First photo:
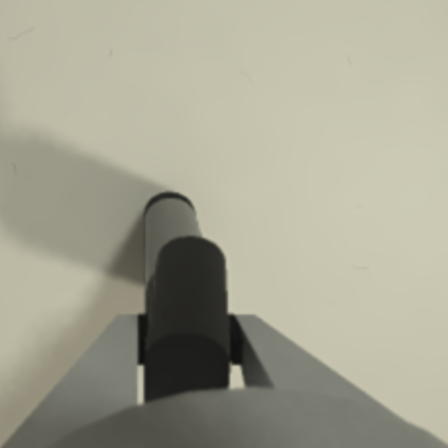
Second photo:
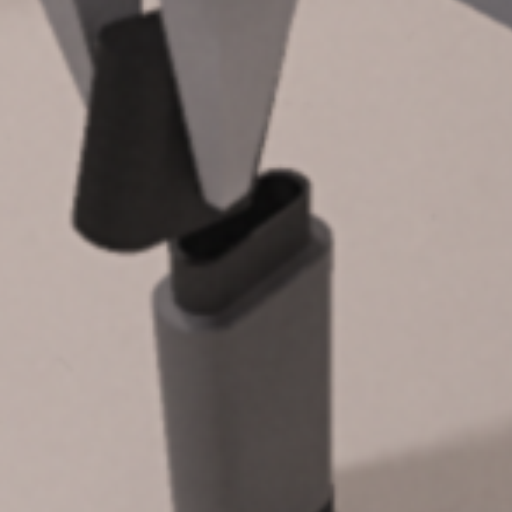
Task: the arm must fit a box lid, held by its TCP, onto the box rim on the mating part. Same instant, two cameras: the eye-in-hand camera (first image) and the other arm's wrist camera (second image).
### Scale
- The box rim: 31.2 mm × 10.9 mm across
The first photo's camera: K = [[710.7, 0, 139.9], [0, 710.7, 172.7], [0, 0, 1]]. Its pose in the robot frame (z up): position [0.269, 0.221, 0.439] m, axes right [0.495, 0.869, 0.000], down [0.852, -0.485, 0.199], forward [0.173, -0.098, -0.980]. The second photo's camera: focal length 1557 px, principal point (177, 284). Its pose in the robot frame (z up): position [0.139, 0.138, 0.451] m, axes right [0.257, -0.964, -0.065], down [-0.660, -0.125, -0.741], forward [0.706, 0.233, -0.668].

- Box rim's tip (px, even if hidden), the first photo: (183, 352)
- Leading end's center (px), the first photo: (189, 304)
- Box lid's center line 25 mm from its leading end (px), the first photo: (186, 382)
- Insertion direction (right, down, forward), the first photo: [0.00, -0.20, 0.98]
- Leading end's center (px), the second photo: (163, 208)
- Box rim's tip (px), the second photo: (240, 215)
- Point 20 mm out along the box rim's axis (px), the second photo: (236, 121)
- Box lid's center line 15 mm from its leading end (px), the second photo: (178, 129)
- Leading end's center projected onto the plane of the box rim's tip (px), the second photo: (168, 265)
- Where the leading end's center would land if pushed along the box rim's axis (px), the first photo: (185, 284)
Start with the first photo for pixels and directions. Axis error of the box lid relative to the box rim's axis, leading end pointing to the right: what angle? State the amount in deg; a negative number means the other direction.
+7
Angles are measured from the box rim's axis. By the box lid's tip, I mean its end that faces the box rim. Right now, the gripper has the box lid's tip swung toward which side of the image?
Right
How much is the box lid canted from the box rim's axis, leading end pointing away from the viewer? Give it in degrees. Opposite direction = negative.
-13
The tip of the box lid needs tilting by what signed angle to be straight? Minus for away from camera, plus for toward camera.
-13°
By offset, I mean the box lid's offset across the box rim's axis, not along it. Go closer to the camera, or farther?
Farther.
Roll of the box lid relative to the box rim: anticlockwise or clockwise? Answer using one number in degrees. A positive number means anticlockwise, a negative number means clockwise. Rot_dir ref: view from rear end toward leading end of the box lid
-1
